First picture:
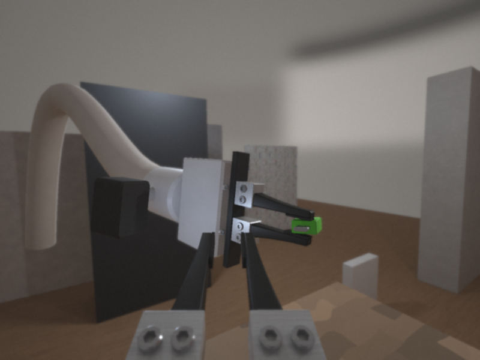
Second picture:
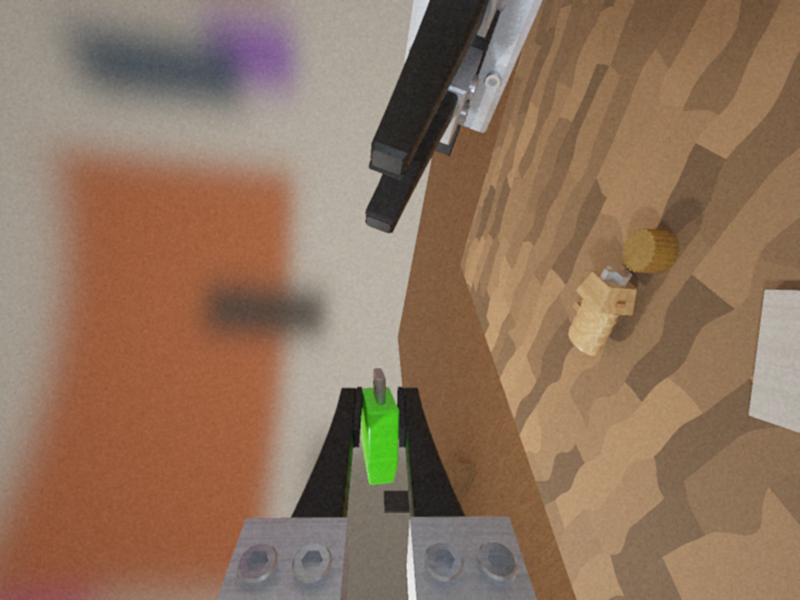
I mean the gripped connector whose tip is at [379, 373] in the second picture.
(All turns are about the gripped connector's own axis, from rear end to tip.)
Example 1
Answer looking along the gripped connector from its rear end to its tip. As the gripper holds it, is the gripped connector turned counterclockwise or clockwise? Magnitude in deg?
clockwise, 9 degrees
